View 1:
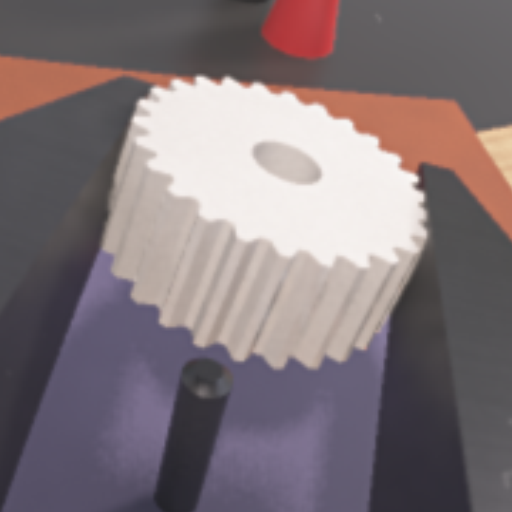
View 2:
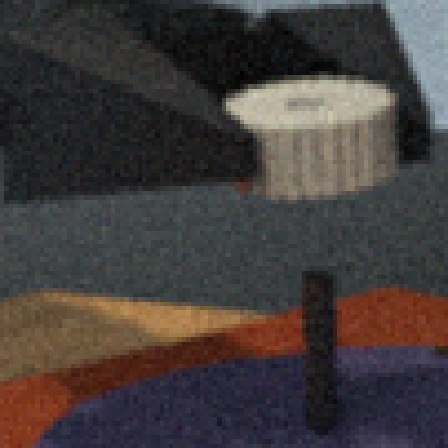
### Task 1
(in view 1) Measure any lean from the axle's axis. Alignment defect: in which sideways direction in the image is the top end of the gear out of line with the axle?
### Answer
Right
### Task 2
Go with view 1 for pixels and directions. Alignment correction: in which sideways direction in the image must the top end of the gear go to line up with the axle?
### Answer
Left
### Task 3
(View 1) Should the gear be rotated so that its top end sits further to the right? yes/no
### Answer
no
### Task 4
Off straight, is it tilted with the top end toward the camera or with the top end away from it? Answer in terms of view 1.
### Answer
Top away
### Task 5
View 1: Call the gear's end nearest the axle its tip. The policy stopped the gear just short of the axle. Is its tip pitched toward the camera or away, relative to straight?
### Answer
Its tip is pitched toward the camera.
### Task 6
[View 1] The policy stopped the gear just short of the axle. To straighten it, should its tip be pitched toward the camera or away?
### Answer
Its tip should be pitched away from the camera.
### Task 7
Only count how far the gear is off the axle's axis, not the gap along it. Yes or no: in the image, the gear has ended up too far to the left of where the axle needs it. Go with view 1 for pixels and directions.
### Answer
No
